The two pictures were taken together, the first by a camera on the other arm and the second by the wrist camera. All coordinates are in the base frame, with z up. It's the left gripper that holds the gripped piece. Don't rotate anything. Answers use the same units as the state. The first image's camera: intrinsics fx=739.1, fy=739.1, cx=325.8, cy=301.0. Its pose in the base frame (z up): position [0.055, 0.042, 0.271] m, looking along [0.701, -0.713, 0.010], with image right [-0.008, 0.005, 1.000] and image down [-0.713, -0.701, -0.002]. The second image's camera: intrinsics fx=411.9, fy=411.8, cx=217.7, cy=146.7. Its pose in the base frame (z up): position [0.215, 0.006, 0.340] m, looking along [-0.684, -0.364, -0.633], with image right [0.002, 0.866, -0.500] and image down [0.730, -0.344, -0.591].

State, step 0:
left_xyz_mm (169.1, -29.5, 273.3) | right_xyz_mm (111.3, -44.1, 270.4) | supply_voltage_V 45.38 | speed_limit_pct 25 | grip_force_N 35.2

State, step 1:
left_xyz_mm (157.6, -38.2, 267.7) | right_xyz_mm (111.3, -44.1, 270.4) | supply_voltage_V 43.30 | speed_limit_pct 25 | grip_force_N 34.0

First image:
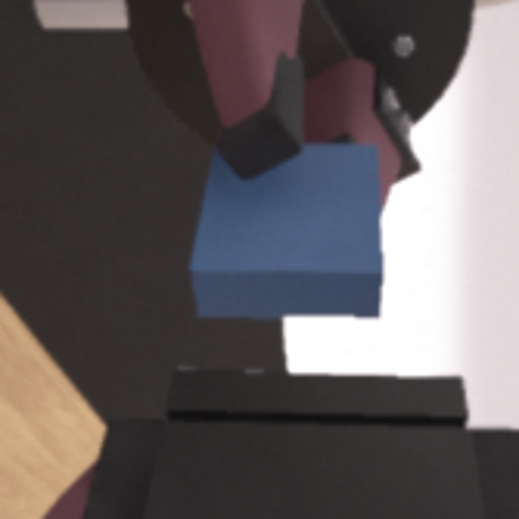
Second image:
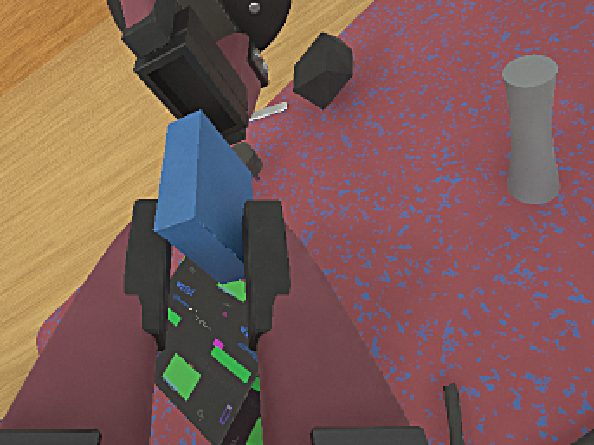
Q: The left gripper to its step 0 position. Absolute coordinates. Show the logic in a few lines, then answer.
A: Now at (157.6, -38.2, 267.7)
Move by (11.5, 8.7, 5.6)
x: 157.6 + 11.5 = 169.1
y: -38.2 + 8.7 = -29.5
z: 267.7 + 5.6 = 273.3
Final answer: (169.1, -29.5, 273.3)

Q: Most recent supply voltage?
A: 43.30 V

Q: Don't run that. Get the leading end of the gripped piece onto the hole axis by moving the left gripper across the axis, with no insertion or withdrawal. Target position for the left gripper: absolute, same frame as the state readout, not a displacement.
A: (157.5, -42.2, 272.5)
